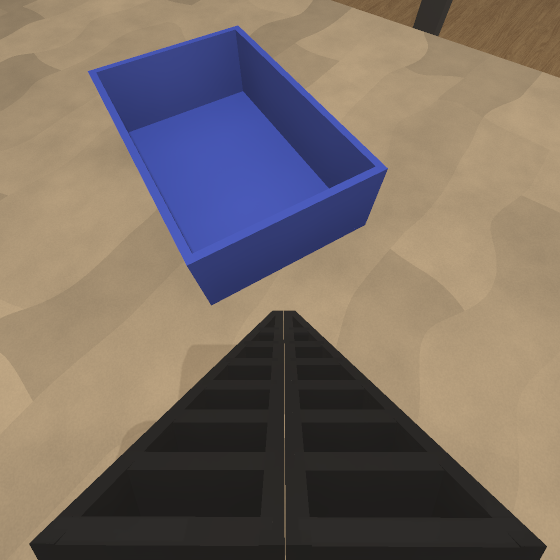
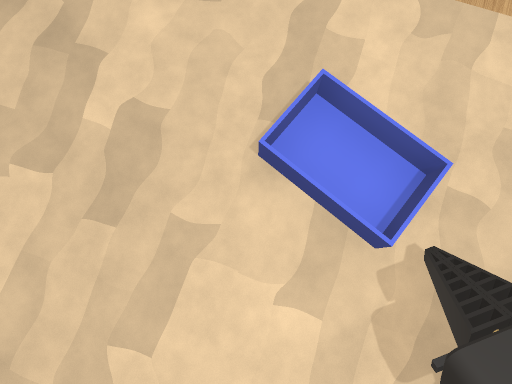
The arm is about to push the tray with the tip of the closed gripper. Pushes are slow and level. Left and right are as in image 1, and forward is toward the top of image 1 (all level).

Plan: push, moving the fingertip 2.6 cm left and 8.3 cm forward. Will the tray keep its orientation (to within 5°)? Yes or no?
Yes

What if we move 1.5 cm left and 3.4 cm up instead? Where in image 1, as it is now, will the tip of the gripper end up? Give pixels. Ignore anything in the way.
(235, 293)

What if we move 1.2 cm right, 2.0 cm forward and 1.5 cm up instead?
(314, 266)

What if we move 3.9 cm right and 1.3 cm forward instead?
(373, 297)

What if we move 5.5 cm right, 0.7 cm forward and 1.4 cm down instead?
(402, 320)
